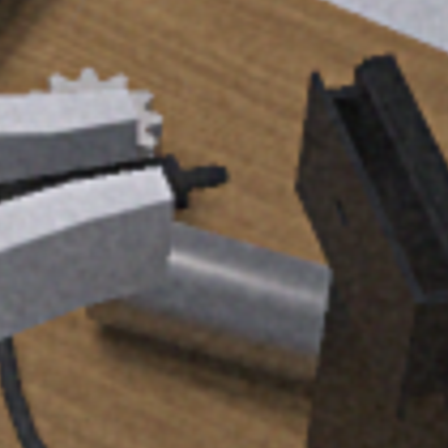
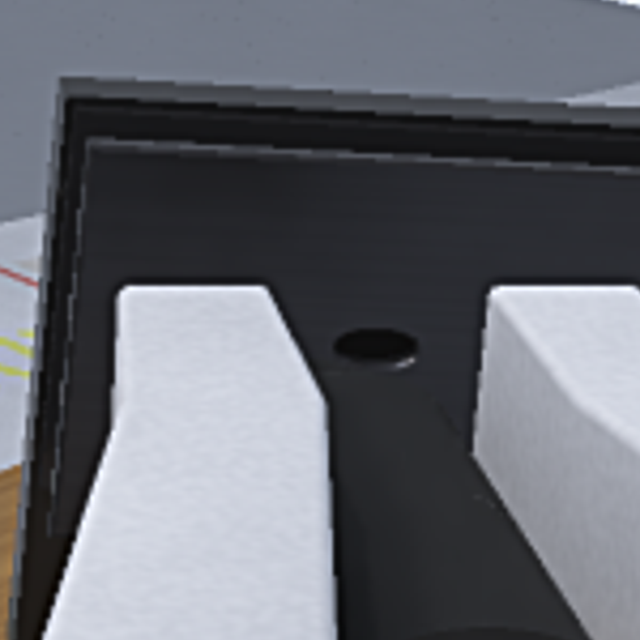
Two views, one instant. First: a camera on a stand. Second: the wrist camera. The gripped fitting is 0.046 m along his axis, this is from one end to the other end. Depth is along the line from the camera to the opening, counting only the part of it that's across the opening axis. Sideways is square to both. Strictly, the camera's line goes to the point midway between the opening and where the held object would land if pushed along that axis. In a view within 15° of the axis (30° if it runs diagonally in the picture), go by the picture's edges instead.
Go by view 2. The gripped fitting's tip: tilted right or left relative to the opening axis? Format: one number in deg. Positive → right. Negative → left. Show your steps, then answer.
Tip at (314, 366)
30 mm back along its center line: (414, 555)
If it were straight, that would be at (414, 555)
The difference has a component of 0.0 px left
At about 17.25 px/mm, that's 0.0 / 17.25 = 0.0 mm
Its back end leans asin(0.0 / 30) = 0° that way
Answer: 0
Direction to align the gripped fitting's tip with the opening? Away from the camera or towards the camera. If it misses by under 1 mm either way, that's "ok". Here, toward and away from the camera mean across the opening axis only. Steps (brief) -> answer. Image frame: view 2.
View 2: tip at (314, 366), opening at (377, 348)
View 1: tip at (227, 173), opening at (341, 214)
Let g be the gap along the axis, d the offset away from view 2's camera, and s the offset to the right in view 2
s ≈ -4.7 mm
In view 2 it looks -1.1 mm out along the axis: 0.42 g + 0.91 d + 0.03 s = -1.1
In view 1 it looks 20.8 mm out along the axis: 0.96 g + 0.07 d - 0.29 s = 20.8
Solving: g = 21.0 mm, d = -10.8 mm
Answer: away
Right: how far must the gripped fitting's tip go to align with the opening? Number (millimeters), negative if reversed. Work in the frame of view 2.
4.7
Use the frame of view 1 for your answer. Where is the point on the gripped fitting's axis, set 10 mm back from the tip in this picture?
(178, 181)
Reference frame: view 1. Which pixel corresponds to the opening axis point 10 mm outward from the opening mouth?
(293, 222)
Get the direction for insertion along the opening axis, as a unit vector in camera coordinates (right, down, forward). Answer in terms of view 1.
[0.96, -0.13, 0.26]
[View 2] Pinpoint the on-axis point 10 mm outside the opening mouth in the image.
(406, 396)
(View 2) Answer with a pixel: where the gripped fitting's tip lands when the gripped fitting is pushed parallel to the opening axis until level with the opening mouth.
(261, 268)
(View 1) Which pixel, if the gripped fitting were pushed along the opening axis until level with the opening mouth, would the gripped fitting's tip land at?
(328, 156)
